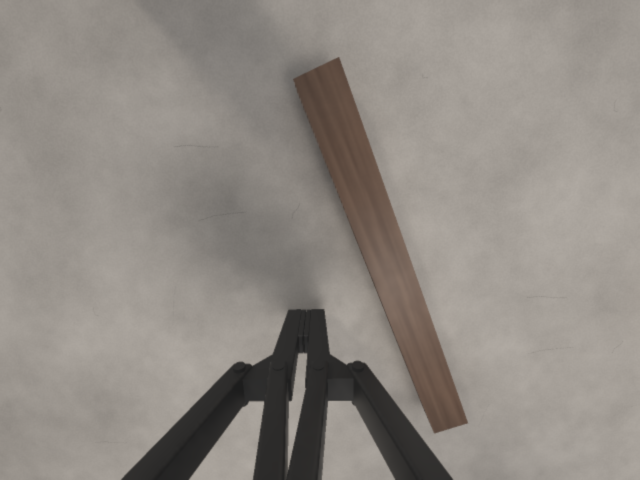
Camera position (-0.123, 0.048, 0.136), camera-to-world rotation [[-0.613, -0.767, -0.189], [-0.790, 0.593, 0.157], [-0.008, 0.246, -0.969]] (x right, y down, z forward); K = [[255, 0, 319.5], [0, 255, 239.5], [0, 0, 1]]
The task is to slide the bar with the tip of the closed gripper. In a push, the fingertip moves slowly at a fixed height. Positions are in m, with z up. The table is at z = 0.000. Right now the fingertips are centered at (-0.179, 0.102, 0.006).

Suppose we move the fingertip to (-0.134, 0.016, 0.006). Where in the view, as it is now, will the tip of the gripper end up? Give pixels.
(388, 151)

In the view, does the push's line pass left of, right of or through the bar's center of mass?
Left of it

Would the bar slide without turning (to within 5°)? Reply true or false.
false

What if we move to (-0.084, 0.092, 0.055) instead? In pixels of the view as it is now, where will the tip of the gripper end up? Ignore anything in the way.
(130, 163)
